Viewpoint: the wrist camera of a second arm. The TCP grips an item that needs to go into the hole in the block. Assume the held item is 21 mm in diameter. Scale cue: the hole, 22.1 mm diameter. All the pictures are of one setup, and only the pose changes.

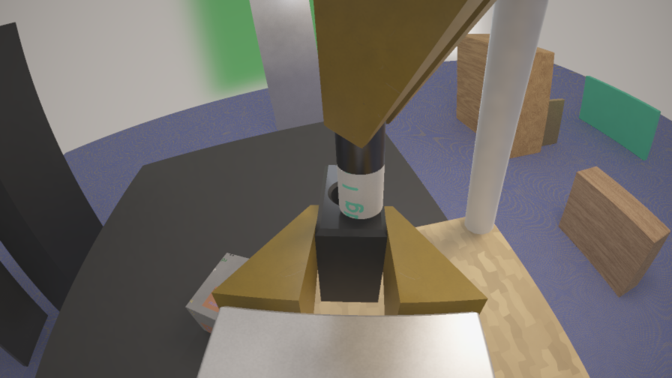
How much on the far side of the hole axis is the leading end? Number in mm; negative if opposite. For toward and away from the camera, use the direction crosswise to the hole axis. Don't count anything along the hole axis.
-14
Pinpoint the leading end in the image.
(360,205)
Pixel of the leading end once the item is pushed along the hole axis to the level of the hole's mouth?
(360,209)

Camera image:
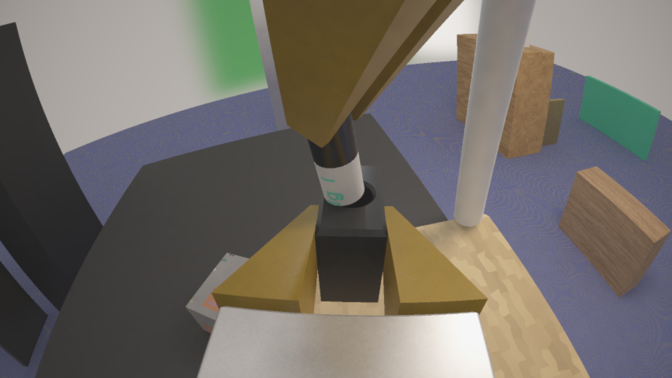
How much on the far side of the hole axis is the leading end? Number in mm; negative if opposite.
-3
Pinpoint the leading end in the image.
(344,191)
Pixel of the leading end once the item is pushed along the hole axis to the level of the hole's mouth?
(344,195)

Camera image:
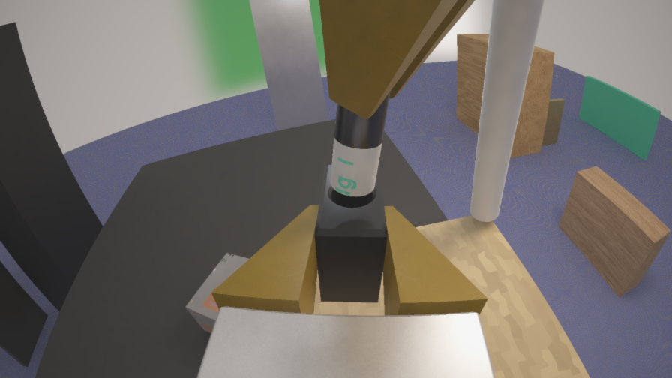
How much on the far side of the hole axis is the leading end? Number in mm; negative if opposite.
-9
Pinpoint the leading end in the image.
(352,184)
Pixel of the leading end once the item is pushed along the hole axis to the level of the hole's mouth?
(352,203)

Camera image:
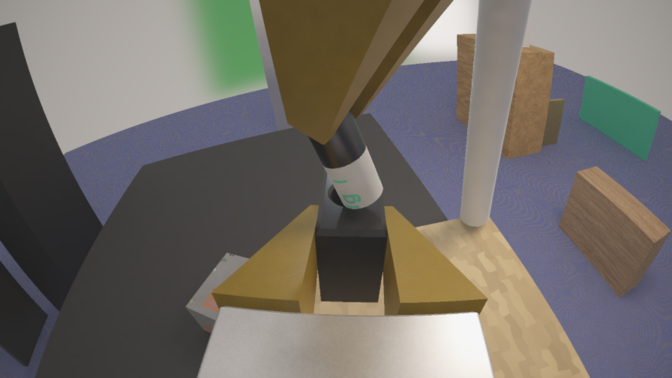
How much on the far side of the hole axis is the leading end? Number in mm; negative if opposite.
-9
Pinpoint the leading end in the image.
(362,194)
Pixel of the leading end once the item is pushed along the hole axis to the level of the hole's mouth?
(362,204)
